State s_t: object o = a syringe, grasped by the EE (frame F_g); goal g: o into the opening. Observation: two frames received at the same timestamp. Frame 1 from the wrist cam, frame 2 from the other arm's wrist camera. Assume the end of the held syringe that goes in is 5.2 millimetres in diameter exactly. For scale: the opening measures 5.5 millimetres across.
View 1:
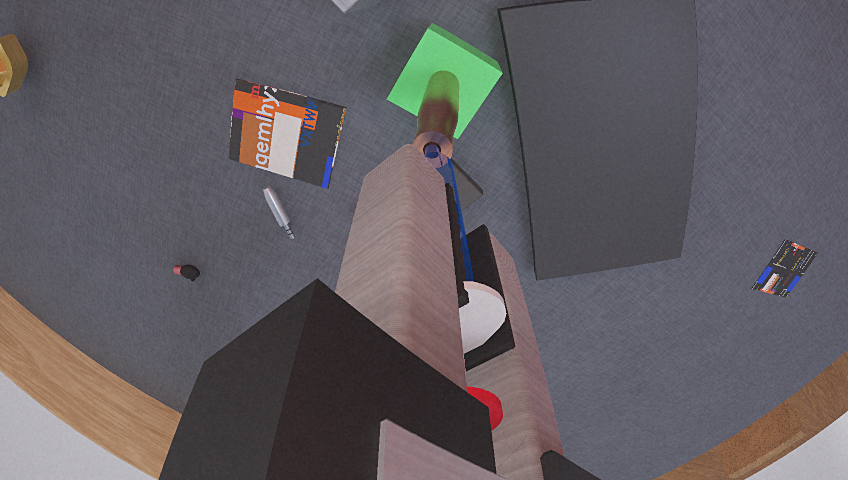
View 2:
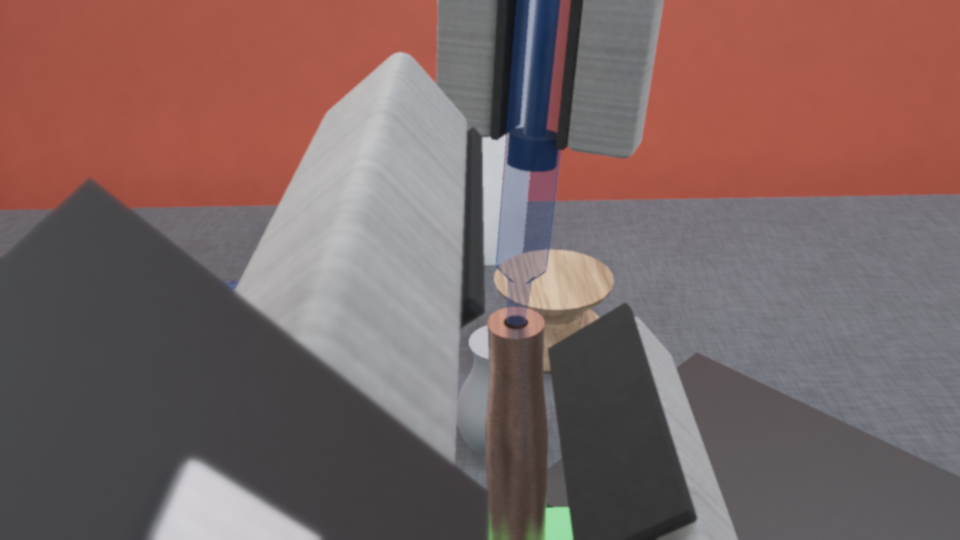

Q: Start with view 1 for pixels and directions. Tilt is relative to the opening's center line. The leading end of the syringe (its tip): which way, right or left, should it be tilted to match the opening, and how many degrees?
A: Right, 6.0°
